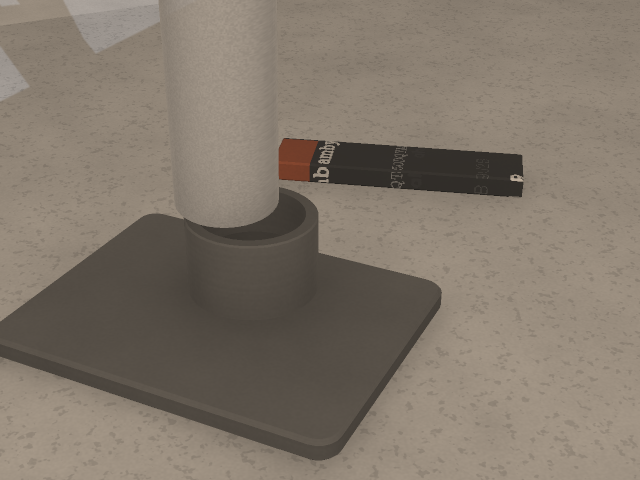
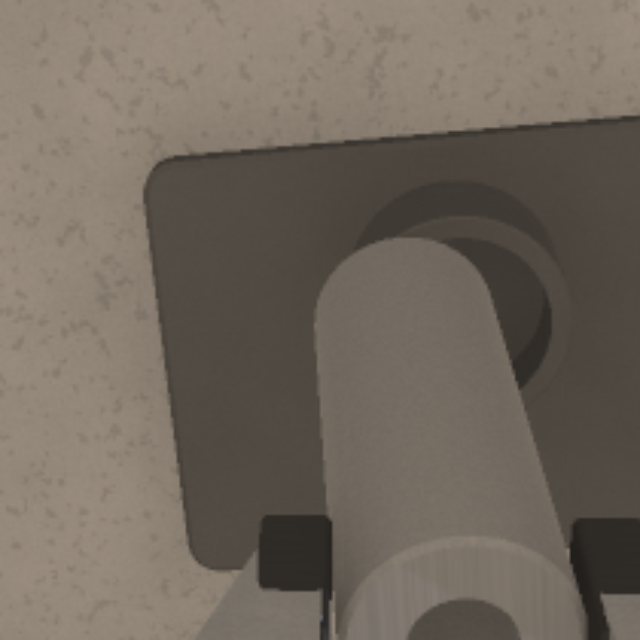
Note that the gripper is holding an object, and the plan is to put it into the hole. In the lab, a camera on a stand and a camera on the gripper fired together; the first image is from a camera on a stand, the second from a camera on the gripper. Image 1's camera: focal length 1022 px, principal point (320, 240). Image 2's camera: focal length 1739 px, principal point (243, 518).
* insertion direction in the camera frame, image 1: [-0.01, 0.87, 0.49]
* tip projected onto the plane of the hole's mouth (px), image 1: (226, 203)
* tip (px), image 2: (403, 321)
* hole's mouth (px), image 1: (251, 213)
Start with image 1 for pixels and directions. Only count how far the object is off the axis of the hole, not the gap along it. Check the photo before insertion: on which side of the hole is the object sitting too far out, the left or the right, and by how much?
The left, 5.7 mm
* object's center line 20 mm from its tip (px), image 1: (223, 124)
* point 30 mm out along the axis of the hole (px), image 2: (472, 406)
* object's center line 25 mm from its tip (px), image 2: (417, 400)
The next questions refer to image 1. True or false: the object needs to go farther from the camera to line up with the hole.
False
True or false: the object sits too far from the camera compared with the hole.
True
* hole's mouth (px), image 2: (459, 327)
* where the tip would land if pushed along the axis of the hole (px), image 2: (403, 318)
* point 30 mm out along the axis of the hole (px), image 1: (248, 94)
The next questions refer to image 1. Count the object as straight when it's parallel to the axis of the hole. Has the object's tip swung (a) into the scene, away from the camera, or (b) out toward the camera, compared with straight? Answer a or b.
a
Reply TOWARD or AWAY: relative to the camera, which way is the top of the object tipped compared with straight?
TOWARD
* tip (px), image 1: (226, 198)
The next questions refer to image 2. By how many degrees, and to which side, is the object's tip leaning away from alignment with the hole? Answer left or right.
2 degrees, left
